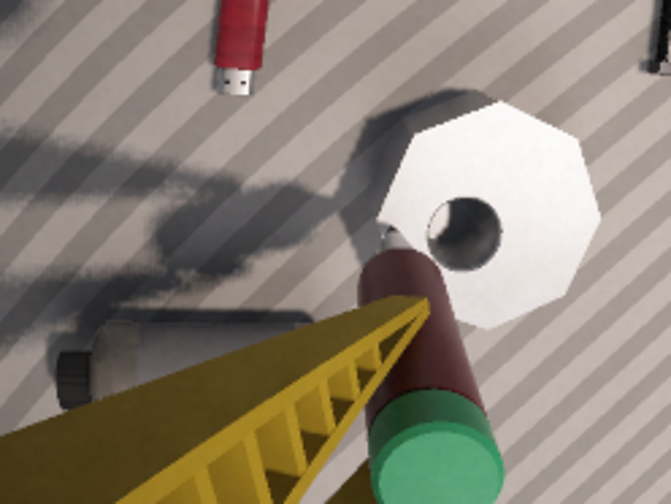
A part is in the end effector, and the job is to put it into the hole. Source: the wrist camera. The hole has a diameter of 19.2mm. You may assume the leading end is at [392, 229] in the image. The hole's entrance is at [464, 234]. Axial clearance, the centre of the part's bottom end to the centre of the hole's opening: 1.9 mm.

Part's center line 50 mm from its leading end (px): [405, 314]
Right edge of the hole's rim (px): [499, 228]
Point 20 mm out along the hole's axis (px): [482, 257]
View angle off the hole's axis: 20 deg
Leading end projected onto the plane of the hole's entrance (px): [391, 227]

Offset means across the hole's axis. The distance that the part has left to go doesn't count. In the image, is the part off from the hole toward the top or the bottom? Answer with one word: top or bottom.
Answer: top

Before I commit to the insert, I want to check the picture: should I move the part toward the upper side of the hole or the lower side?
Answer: Move it toward the lower side in the picture.

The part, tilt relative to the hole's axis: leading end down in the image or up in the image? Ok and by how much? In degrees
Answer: Up, 3 deg

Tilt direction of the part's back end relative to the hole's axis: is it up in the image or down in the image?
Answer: Down

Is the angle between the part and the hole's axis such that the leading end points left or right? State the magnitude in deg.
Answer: Right, 5 deg

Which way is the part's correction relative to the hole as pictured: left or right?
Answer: Right

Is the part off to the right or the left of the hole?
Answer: It's off to the left.
